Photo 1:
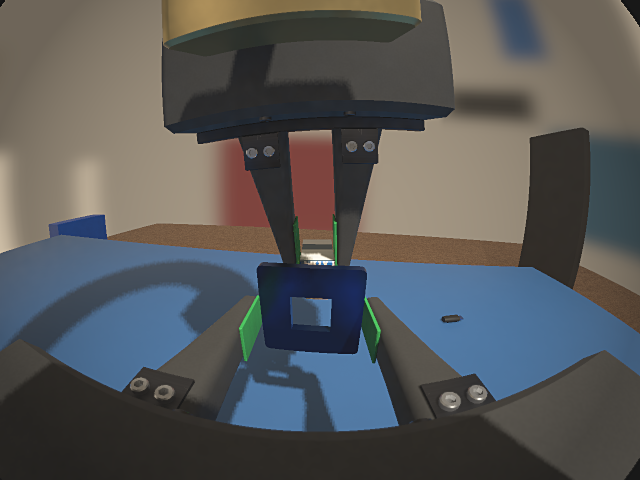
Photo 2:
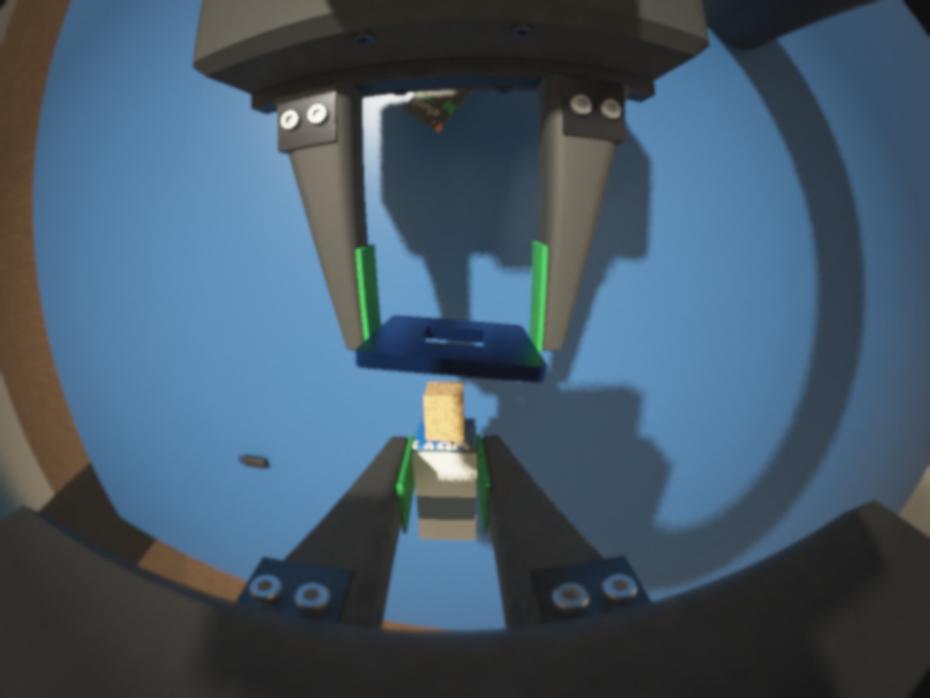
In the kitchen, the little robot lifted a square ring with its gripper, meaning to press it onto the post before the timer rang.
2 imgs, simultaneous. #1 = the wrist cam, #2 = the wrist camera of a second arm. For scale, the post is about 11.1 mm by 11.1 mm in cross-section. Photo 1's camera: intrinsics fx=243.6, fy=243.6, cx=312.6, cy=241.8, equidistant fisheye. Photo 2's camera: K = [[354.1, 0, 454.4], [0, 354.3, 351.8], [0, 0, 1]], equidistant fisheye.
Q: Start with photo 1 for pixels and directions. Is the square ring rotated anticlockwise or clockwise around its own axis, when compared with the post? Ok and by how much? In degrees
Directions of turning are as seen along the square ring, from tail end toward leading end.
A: 0°
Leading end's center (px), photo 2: x=453, y=349
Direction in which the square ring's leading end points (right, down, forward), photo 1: [0.10, -0.31, 0.95]
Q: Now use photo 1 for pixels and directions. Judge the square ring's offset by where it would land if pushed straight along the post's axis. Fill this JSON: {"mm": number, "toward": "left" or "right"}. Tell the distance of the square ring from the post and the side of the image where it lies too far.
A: {"mm": 2.5, "toward": "left"}
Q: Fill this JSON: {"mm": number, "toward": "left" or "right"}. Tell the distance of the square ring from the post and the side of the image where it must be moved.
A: {"mm": 2.5, "toward": "right"}
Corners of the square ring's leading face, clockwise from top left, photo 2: x=393, y=326, x=520, y=336, x=546, y=384, x=353, y=368
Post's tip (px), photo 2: x=444, y=388
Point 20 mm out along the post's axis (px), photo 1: x=317, y=312
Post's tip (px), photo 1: x=317, y=289
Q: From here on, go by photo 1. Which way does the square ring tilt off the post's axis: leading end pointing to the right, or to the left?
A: Right
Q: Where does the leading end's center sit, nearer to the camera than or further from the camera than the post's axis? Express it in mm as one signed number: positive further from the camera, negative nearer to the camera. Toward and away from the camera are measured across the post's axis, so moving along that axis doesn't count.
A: 4.9
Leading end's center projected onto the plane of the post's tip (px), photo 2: x=454, y=382
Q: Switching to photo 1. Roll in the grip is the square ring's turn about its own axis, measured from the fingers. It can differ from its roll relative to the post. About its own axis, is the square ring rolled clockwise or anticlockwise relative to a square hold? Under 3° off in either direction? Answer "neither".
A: neither
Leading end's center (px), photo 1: x=311, y=309
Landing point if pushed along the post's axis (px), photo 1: x=312, y=298
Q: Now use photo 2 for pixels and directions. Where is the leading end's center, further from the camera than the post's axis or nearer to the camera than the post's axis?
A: Further
